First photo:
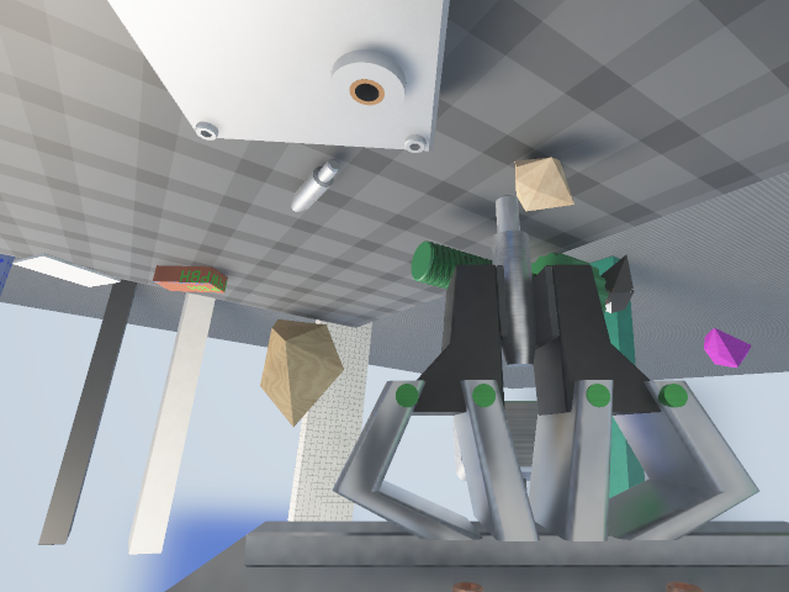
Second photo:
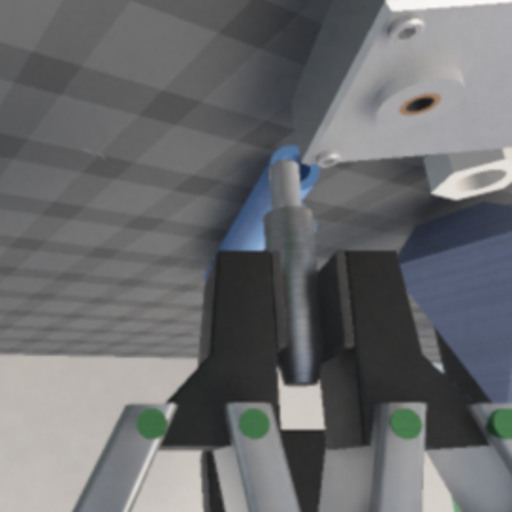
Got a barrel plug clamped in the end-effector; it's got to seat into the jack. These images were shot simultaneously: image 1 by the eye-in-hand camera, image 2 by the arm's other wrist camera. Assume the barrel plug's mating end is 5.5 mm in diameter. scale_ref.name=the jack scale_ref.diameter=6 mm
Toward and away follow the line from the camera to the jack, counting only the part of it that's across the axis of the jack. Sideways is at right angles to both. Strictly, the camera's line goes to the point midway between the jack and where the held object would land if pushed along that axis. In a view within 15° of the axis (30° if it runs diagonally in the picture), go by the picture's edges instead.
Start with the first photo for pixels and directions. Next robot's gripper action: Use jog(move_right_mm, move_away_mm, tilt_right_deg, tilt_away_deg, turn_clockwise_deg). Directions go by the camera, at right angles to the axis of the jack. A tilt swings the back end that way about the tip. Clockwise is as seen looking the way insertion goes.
jog(-36.1, -14.7, -5, -1, 0)
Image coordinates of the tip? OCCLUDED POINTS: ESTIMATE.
[506, 198]
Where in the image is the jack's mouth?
[367, 92]
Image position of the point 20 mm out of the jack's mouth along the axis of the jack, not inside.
[358, 163]
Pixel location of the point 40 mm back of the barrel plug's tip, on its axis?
[518, 354]
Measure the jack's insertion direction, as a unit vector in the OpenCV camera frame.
[0.08, -0.95, 0.30]
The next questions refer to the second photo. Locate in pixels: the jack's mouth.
[419, 104]
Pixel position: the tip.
[283, 163]
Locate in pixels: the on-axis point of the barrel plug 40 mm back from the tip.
[299, 369]
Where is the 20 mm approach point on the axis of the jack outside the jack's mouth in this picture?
[440, 185]
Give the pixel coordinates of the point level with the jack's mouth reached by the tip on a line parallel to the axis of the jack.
[269, 81]
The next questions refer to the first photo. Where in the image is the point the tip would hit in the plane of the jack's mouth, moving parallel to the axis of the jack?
[506, 136]
